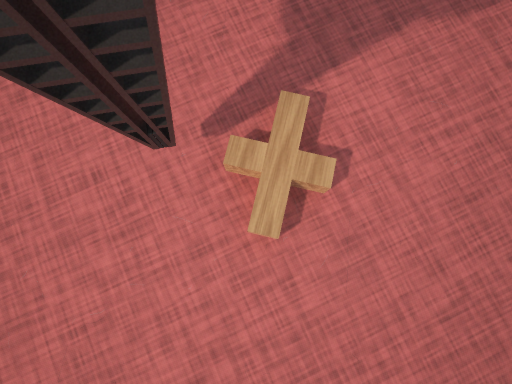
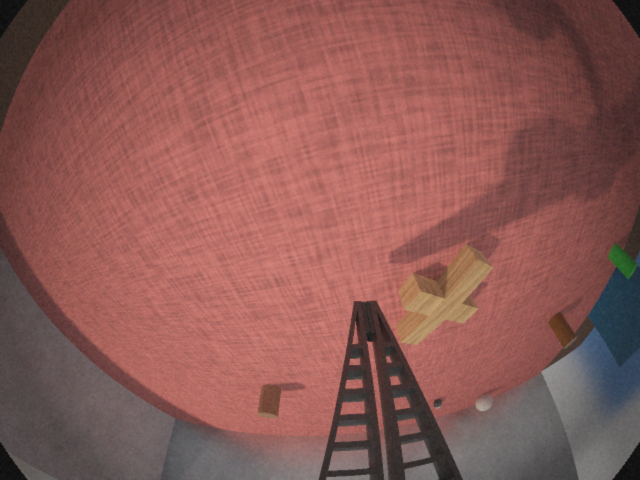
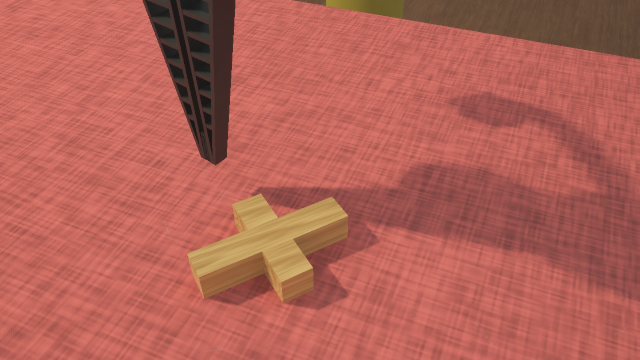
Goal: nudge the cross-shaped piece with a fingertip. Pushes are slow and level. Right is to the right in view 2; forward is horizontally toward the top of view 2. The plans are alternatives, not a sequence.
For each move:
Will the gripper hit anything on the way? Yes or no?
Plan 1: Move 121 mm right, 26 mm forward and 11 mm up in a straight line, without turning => No
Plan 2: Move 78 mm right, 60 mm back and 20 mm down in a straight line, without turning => Yes
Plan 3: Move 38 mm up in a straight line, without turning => No
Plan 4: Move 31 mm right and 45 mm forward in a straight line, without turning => No
